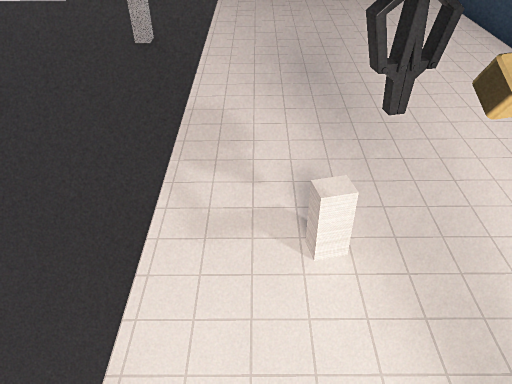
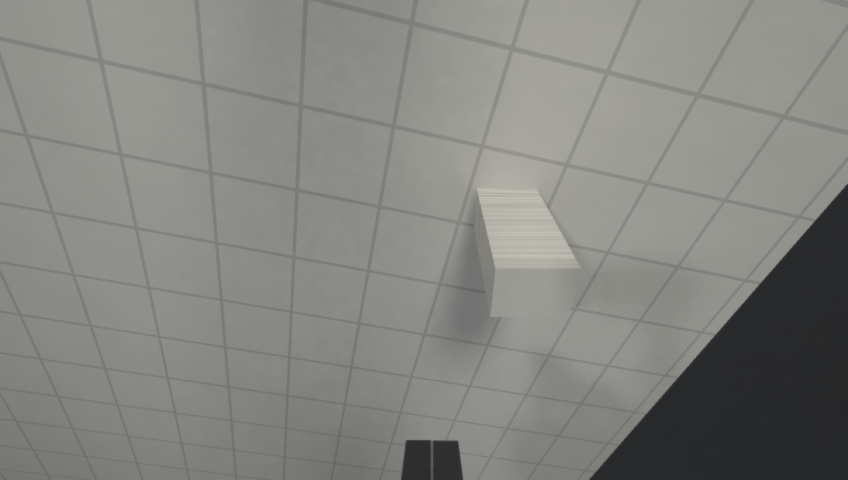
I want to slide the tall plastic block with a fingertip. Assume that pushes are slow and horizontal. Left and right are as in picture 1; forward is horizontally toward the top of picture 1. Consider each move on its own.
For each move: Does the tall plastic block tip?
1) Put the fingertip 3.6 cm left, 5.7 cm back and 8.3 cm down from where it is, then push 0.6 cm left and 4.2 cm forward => Yes.
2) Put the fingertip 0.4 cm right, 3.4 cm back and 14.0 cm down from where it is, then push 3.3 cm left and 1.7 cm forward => No.
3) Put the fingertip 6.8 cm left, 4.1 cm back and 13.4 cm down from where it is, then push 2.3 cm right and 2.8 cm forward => No.
